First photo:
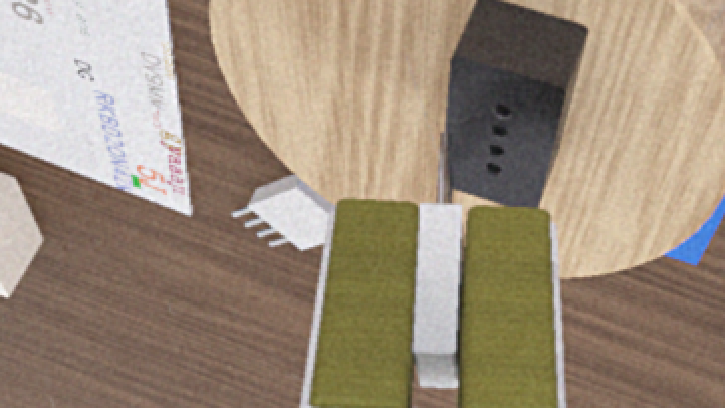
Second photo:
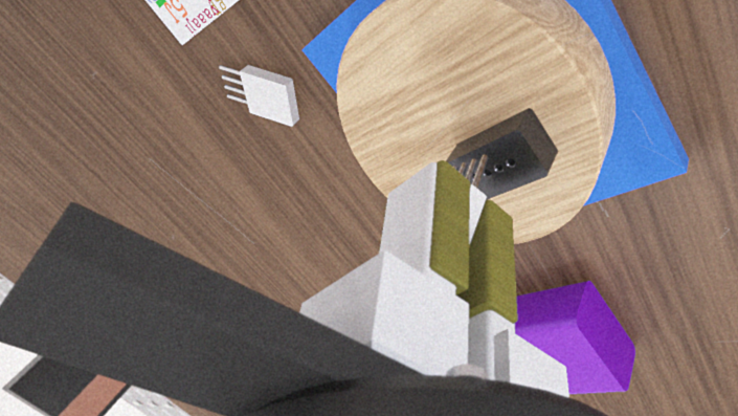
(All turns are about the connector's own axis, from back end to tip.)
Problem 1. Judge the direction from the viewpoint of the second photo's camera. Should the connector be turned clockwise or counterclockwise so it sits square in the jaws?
Clockwise

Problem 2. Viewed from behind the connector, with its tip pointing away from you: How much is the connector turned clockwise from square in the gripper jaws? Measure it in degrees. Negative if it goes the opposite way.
-2.9
